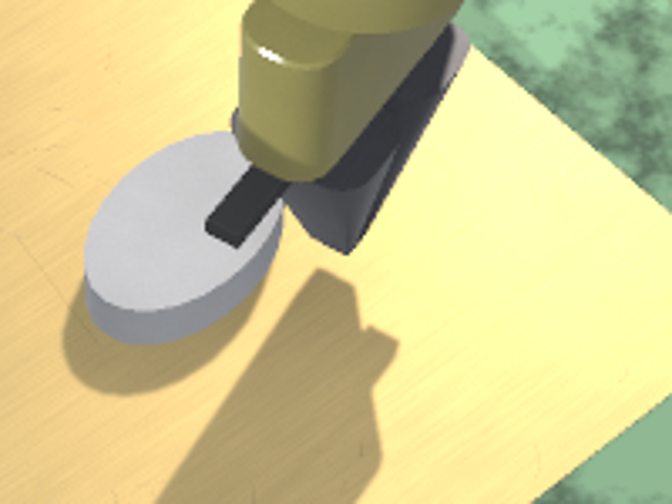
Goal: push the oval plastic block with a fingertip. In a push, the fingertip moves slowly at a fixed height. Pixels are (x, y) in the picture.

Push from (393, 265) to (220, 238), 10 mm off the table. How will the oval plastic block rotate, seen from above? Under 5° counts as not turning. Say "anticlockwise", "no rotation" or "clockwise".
no rotation
